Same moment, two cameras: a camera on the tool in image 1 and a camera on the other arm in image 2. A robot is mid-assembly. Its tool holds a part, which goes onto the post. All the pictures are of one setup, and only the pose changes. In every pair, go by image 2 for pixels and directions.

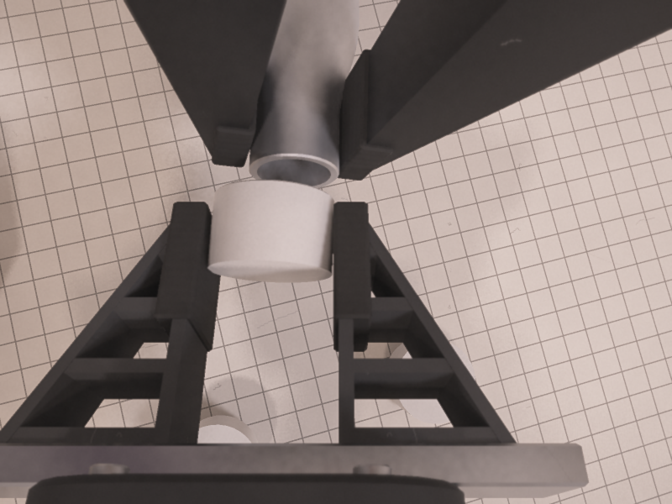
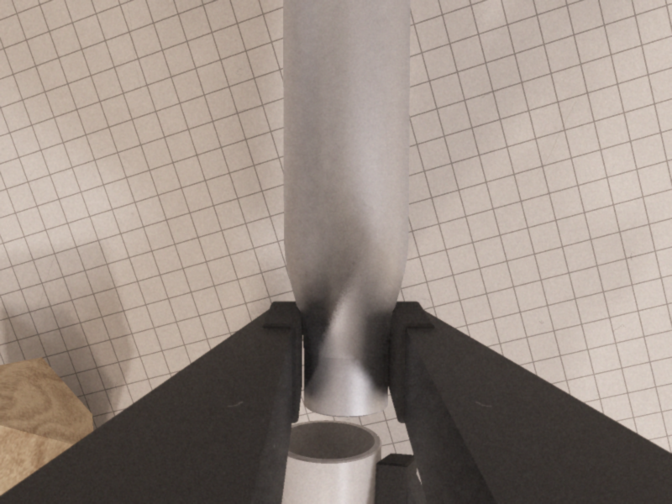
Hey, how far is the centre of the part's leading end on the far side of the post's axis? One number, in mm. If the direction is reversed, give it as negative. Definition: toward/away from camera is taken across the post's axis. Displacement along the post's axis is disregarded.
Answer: -3
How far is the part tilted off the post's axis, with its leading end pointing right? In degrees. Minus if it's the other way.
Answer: 1
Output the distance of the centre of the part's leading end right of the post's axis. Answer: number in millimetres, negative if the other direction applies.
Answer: -4
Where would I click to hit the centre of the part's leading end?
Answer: (327, 439)
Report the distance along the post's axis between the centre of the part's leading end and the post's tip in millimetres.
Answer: 7 mm

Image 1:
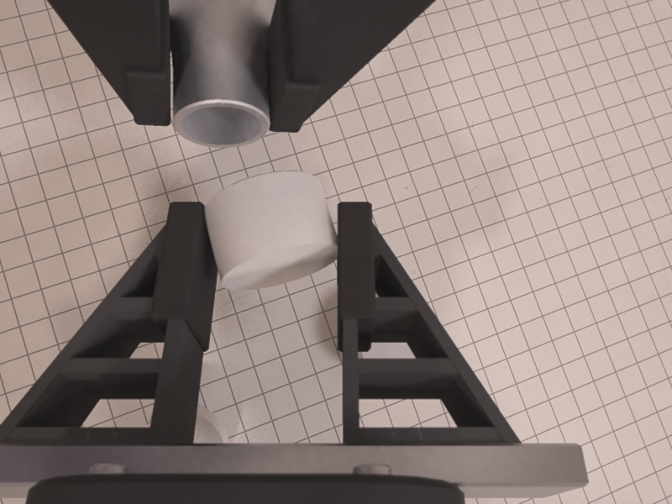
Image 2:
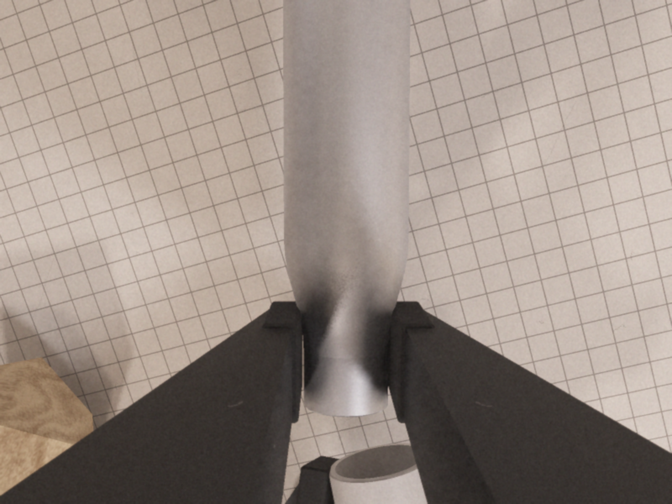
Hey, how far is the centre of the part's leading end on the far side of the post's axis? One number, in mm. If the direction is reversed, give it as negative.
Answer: 4
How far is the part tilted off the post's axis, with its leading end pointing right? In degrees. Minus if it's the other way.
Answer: -12
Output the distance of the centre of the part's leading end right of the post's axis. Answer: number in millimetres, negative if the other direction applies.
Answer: 8
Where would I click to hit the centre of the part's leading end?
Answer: (379, 460)
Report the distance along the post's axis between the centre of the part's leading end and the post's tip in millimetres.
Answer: 14 mm

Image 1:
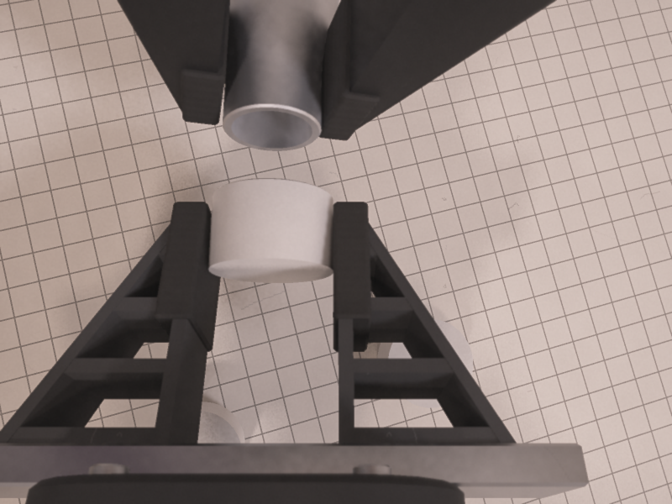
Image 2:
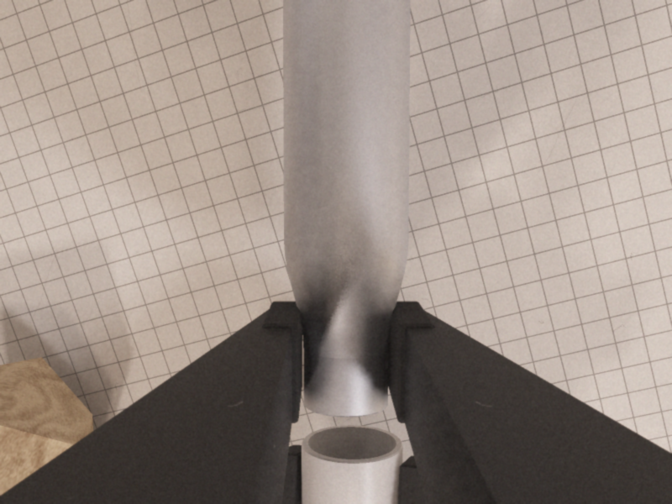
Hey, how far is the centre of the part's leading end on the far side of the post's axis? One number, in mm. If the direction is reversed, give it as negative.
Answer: 7
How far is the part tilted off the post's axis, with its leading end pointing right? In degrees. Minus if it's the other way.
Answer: 0
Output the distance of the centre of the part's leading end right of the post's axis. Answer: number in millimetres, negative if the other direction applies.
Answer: 1
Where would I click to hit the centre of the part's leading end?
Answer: (352, 442)
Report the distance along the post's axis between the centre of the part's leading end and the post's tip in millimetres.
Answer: 11 mm

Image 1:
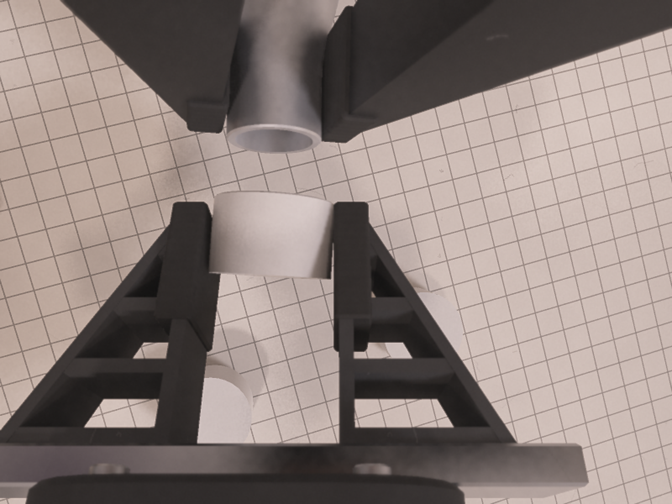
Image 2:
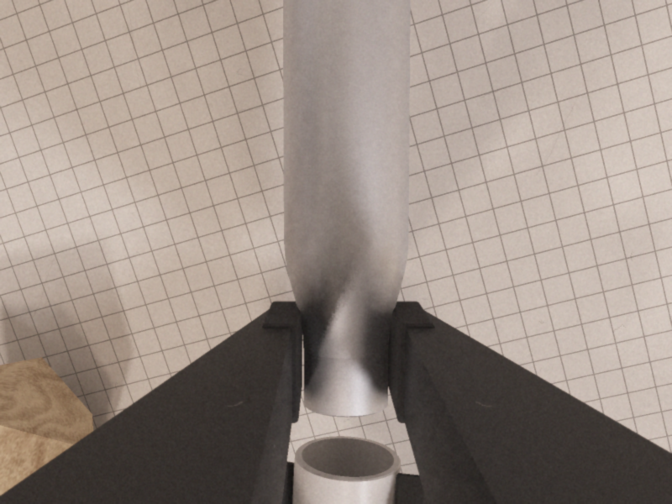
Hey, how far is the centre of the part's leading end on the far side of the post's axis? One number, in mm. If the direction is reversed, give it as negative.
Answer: 1
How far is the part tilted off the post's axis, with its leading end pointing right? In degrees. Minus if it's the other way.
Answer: 3
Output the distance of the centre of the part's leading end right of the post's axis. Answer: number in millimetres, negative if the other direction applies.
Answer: 0
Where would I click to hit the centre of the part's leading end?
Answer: (347, 456)
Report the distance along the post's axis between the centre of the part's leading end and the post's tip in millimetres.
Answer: 12 mm
